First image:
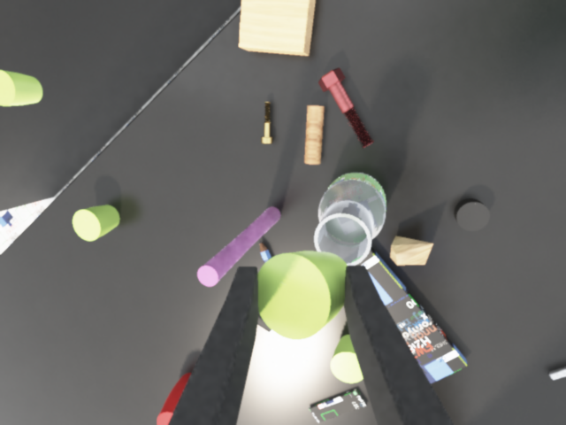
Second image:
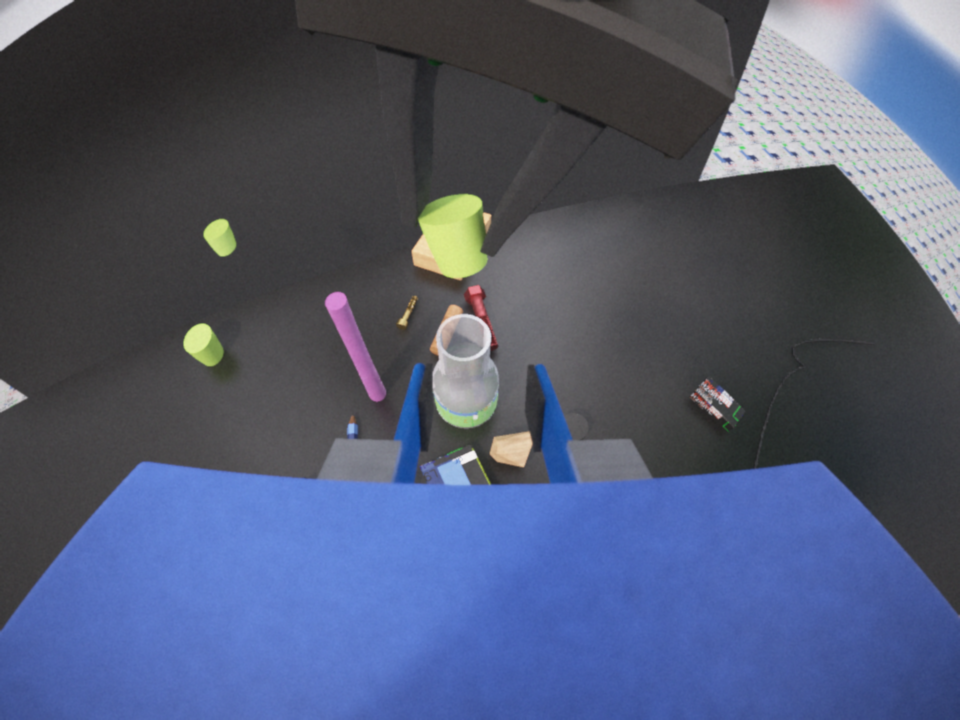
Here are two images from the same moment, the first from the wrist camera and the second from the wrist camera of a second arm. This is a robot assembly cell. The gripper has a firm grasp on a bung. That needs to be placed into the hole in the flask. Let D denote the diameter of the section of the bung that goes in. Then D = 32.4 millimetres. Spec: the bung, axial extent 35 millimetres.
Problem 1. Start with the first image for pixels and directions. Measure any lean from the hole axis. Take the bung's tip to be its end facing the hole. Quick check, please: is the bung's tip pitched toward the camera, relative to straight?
No

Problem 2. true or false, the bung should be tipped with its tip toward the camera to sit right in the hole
true

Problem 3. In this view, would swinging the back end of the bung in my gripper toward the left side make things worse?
Yes

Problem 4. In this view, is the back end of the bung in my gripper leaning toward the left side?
Yes

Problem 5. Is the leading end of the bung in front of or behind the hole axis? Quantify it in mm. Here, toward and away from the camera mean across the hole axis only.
5 mm in front

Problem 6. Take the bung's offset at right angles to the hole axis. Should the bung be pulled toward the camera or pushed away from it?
pushed
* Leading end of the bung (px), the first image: (326, 280)
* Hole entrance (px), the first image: (342, 240)
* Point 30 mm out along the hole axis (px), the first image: (336, 257)
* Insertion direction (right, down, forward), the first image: [0.26, -0.27, 0.93]
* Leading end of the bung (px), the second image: (463, 263)
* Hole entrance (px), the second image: (463, 337)
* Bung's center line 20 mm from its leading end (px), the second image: (455, 233)
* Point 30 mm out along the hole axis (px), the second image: (462, 312)
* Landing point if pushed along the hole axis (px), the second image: (465, 330)
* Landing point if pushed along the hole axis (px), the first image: (342, 233)
